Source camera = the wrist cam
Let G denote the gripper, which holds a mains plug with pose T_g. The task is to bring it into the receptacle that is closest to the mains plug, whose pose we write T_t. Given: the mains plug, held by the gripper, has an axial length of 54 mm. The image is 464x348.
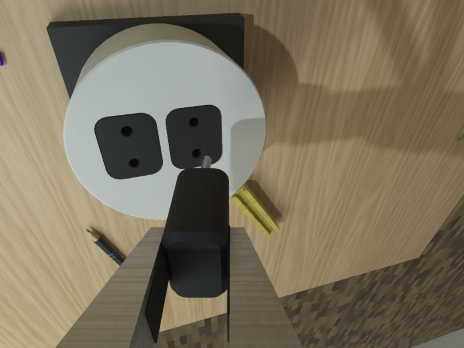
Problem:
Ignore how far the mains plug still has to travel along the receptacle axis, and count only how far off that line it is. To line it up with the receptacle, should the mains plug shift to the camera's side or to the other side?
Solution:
the camera's side
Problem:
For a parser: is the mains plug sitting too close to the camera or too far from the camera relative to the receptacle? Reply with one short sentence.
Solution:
It is too far from the camera.
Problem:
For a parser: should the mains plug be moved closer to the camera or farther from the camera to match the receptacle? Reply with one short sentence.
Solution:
It should be moved closer to the camera.
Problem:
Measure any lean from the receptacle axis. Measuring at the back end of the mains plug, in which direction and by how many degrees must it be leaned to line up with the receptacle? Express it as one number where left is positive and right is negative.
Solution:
-17°
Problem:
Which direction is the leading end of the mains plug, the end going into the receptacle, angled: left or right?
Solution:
right
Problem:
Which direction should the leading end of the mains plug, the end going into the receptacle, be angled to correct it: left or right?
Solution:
left
